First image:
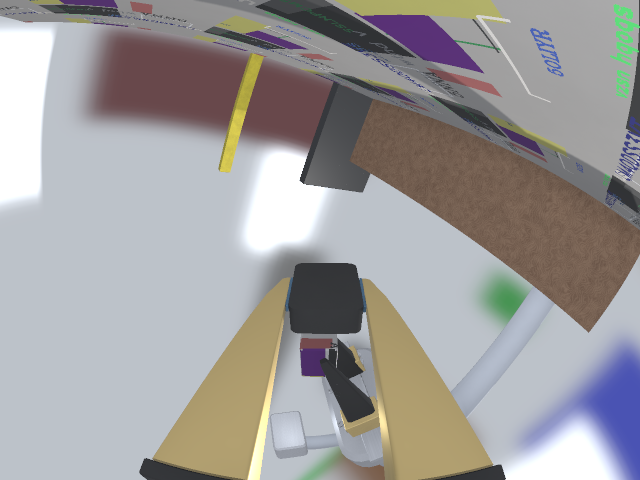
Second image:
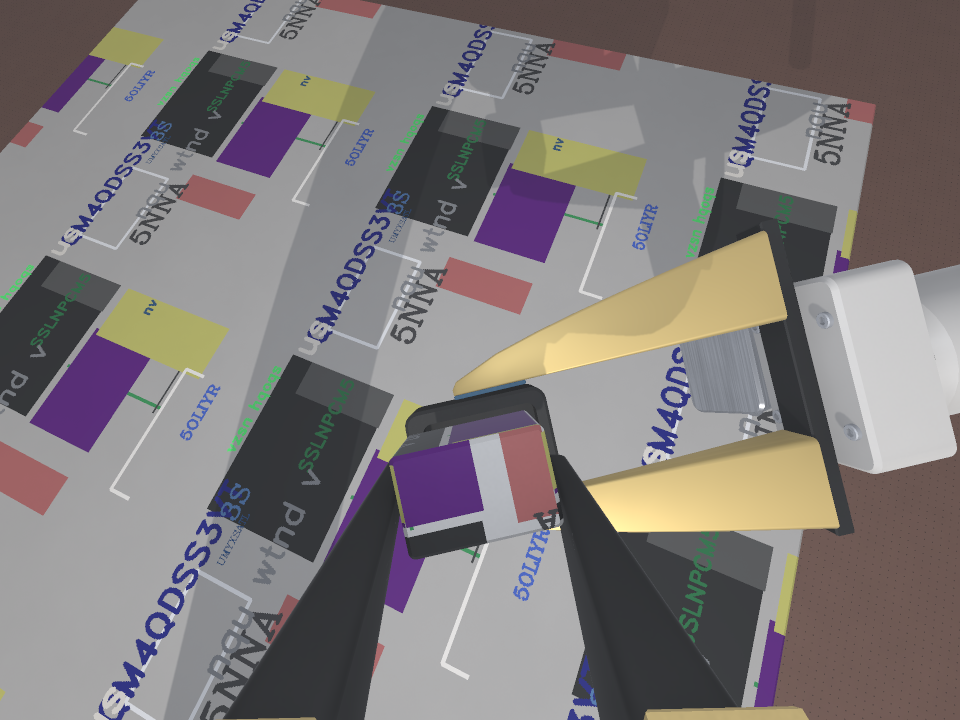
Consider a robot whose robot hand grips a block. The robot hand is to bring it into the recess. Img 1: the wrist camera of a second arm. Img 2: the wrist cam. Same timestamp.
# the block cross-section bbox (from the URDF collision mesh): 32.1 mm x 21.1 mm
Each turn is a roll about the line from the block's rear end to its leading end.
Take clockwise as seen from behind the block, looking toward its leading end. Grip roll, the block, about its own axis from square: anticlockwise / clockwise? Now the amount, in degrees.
Anticlockwise, 11°
